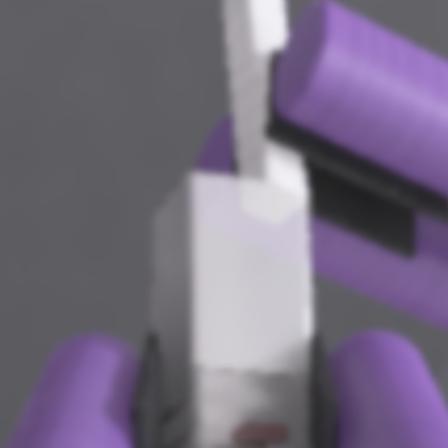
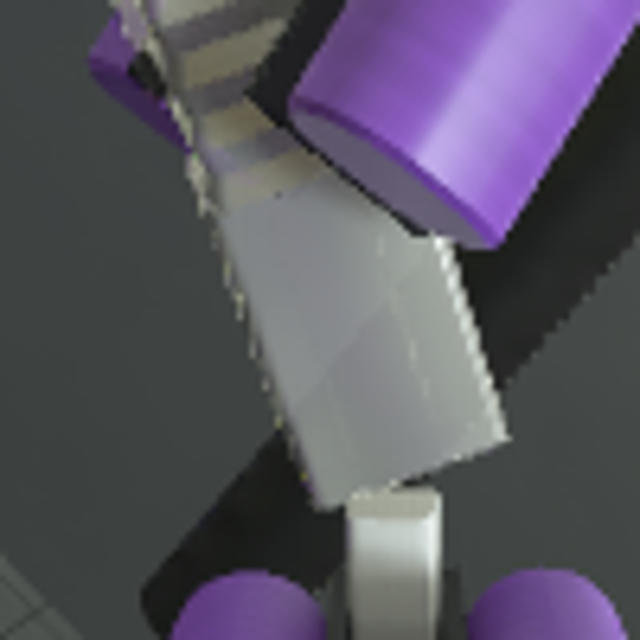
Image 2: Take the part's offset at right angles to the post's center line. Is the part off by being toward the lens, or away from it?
Away from the lens, 7 mm.
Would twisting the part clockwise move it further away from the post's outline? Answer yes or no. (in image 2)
No
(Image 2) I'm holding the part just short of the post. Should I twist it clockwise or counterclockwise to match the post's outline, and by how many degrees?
Clockwise, 17 degrees.
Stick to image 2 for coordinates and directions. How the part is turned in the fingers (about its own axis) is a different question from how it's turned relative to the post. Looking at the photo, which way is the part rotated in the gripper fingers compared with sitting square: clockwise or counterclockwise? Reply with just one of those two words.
clockwise
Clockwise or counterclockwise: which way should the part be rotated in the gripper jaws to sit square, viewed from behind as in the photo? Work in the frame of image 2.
Counterclockwise
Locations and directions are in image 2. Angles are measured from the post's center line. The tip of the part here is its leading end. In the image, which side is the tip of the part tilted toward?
Right
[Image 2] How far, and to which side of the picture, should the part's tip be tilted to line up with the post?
15° to the left
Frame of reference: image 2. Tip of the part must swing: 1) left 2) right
1
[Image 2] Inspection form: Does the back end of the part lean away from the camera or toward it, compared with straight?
The back end leans 6° toward the camera.
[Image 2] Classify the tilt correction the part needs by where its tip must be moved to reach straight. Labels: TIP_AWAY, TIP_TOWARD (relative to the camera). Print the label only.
TIP_TOWARD
